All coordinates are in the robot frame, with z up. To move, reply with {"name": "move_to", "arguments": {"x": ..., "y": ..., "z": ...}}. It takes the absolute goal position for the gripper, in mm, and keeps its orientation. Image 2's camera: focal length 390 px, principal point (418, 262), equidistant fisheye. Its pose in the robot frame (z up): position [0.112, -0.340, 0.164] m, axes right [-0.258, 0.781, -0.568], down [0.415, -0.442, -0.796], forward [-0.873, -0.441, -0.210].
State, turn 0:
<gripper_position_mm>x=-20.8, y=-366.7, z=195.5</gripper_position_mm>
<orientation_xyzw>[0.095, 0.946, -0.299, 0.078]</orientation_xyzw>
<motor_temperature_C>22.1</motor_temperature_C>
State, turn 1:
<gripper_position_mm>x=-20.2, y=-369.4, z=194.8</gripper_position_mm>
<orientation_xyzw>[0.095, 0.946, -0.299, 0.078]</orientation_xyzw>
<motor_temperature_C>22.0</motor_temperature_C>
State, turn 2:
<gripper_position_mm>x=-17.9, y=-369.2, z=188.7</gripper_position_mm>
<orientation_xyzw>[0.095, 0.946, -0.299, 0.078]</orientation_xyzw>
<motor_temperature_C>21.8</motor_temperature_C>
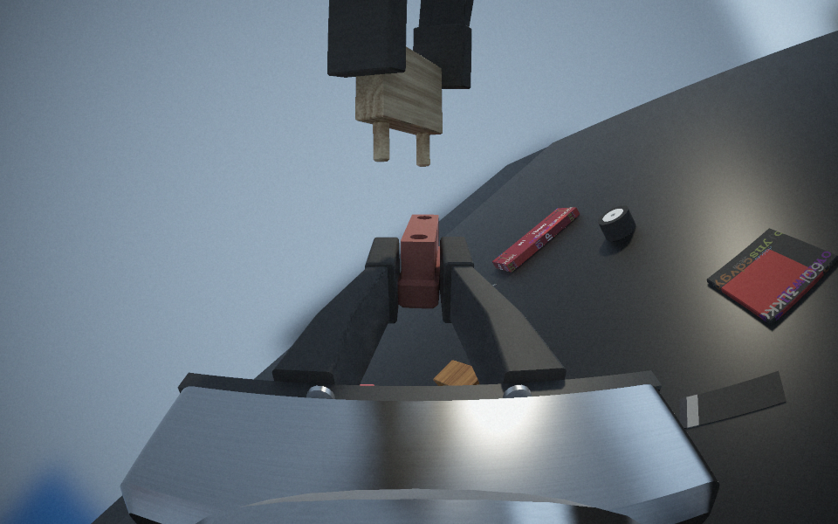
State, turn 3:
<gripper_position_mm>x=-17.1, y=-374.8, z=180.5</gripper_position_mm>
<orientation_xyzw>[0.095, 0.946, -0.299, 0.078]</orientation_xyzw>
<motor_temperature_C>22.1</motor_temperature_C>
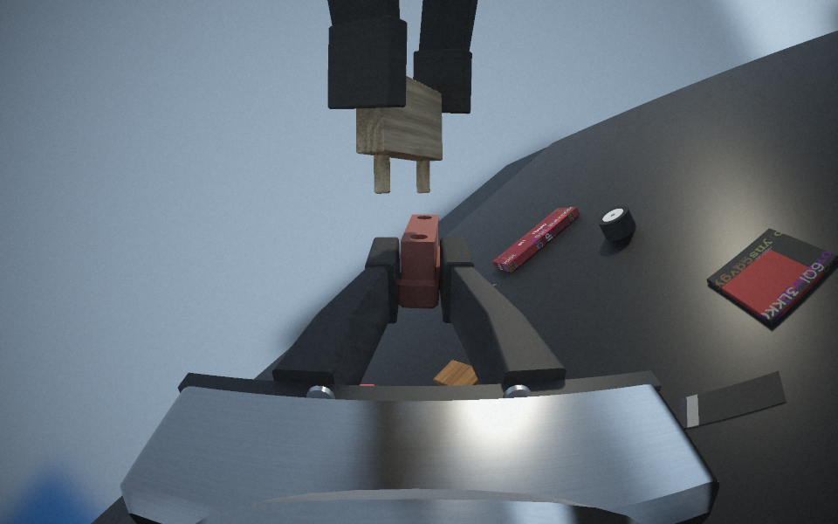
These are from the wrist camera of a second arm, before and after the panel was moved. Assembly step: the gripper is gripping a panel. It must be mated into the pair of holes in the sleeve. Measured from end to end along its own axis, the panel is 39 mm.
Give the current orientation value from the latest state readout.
[0.095, 0.946, -0.299, 0.078]
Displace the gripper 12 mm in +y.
{"name": "move_to", "arguments": {"x": -17.1, "y": -362.8, "z": 180.5}}
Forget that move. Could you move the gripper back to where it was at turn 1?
{"name": "move_to", "arguments": {"x": -20.2, "y": -369.4, "z": 194.8}}
